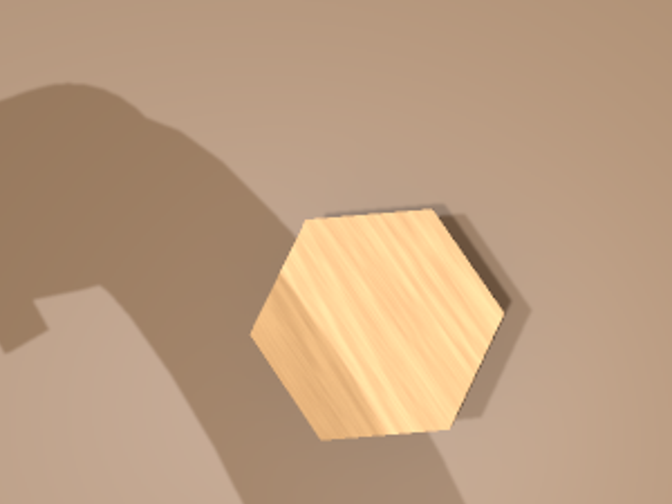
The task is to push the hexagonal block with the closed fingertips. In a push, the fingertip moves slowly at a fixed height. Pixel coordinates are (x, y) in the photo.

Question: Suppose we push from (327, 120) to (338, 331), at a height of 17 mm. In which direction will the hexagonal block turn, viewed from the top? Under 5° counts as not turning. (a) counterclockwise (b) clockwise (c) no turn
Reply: a

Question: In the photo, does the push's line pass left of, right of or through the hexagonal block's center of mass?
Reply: Left of it

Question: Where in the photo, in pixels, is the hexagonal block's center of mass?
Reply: (383, 323)

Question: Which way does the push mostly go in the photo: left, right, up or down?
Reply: down
